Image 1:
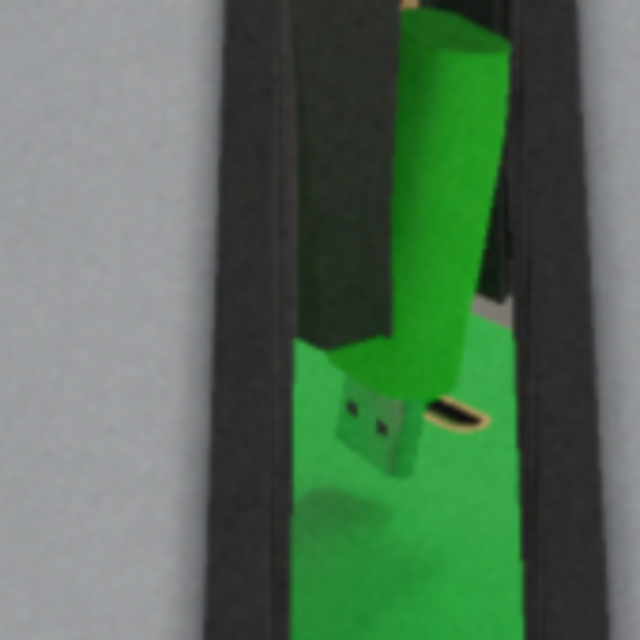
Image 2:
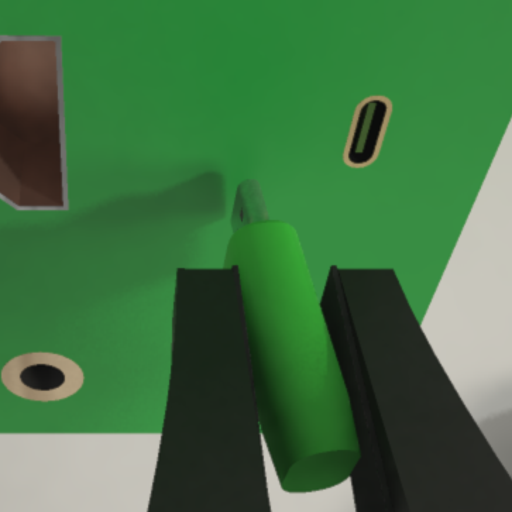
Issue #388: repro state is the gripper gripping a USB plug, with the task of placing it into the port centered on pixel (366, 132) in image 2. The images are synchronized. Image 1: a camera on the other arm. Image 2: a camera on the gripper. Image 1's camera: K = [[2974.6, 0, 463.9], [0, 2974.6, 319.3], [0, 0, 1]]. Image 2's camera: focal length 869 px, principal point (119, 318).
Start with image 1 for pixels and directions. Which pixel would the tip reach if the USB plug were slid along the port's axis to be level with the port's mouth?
(374, 485)
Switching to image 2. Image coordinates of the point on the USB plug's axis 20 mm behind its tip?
(286, 351)
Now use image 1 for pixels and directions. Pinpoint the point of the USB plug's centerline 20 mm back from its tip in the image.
(416, 206)
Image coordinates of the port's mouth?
(442, 410)
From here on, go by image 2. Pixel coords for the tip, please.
(243, 201)
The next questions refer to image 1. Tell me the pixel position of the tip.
(373, 456)
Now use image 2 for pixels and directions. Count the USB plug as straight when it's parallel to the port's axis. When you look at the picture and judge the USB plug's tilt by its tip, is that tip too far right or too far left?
The tip is too far left.
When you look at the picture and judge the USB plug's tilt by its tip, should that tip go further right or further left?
The tip should go further right.
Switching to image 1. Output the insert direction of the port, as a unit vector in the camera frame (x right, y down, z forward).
[0.02, 0.93, 0.36]
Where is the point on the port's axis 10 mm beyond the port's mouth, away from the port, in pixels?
(439, 292)
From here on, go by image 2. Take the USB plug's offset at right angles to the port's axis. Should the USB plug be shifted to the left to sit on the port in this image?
No
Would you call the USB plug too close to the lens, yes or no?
No
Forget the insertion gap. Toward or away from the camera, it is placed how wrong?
Too far away from the camera
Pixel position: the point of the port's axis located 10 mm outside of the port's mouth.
(385, 194)
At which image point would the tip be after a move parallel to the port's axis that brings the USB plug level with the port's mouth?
(241, 187)
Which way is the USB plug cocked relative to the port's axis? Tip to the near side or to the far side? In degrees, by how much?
9 degrees to the near side
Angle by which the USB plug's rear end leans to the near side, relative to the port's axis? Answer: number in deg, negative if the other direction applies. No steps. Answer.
-9
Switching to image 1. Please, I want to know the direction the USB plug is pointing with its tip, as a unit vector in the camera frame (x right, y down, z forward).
[-0.17, 0.91, 0.37]
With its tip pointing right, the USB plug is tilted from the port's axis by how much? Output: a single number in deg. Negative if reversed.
-11
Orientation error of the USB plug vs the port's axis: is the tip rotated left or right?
left
